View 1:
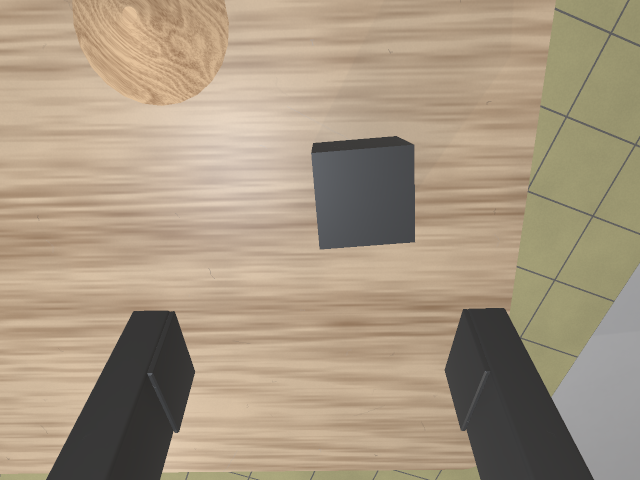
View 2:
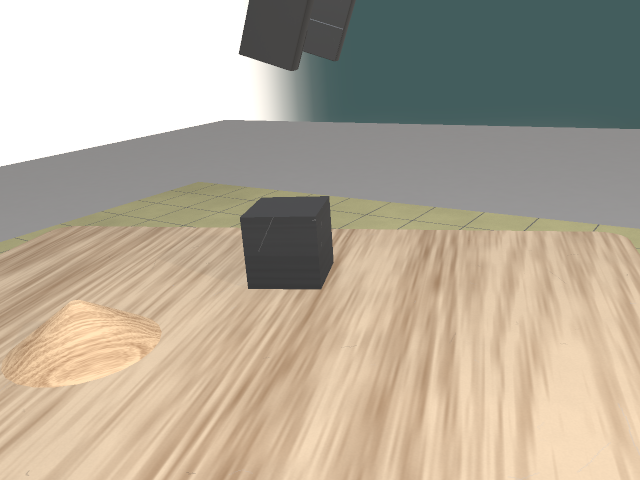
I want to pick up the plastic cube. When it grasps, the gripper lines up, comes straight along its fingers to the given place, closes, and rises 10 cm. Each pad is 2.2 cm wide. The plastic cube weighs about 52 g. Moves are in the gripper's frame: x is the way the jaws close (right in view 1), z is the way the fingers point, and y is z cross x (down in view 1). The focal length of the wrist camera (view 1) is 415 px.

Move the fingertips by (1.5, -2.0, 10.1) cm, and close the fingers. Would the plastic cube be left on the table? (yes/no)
yes

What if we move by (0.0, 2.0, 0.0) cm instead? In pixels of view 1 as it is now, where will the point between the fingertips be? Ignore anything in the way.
(320, 388)

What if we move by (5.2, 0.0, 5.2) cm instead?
(475, 212)

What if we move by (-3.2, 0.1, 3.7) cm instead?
(214, 245)

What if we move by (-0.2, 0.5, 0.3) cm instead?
(310, 347)
